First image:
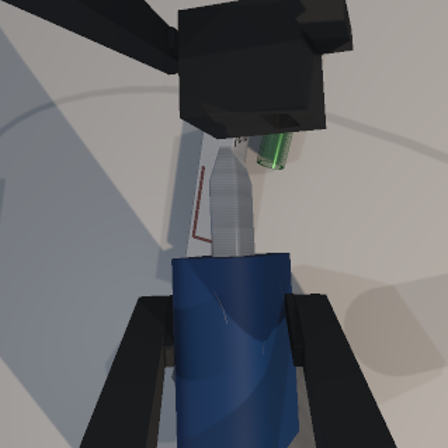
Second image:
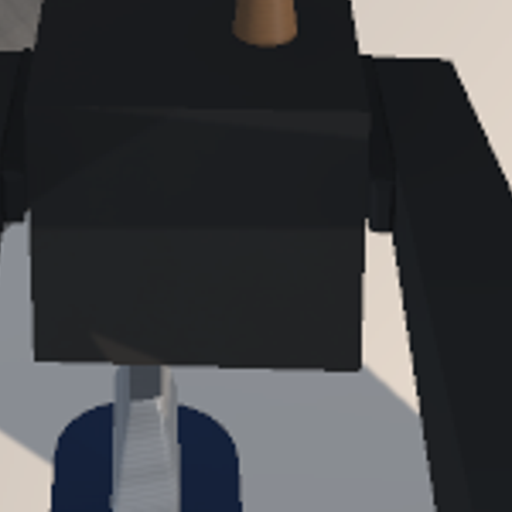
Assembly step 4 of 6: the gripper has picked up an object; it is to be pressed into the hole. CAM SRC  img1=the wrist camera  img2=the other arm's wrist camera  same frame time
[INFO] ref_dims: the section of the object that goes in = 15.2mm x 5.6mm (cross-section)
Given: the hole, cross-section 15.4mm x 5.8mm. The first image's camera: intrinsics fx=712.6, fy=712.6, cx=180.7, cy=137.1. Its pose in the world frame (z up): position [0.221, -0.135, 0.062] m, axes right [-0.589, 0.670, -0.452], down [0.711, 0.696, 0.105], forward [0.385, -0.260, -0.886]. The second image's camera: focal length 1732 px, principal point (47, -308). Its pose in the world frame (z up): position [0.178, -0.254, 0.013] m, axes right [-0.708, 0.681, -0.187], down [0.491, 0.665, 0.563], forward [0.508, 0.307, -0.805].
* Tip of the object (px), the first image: (230, 148)
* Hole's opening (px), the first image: (281, 121)
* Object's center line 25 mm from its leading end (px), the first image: (235, 270)
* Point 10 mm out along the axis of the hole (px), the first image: (283, 167)
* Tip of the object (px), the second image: (145, 369)
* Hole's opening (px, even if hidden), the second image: (261, 274)
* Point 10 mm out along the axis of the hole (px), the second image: (260, 370)
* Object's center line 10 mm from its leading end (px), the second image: (145, 459)
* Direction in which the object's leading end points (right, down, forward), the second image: [-0.02, -0.93, -0.37]
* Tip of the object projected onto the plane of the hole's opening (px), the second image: (144, 310)
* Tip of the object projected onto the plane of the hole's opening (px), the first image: (229, 120)
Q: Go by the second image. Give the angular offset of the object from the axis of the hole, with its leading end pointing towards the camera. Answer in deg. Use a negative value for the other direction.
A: 3
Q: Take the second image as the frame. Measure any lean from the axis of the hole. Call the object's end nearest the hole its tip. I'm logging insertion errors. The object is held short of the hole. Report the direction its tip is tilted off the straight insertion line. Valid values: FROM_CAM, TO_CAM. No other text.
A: TO_CAM
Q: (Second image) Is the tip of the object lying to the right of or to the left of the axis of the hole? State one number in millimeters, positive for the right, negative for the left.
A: -10
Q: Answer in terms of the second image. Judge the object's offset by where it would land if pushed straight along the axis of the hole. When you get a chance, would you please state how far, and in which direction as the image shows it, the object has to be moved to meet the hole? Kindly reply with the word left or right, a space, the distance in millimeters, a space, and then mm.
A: right 10 mm
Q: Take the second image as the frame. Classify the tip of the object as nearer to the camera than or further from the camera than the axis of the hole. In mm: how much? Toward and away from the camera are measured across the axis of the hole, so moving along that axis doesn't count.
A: Nearer, 5 mm
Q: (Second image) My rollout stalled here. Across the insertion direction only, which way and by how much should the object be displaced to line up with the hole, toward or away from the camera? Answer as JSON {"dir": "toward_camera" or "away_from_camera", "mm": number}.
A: {"dir": "away_from_camera", "mm": 5}
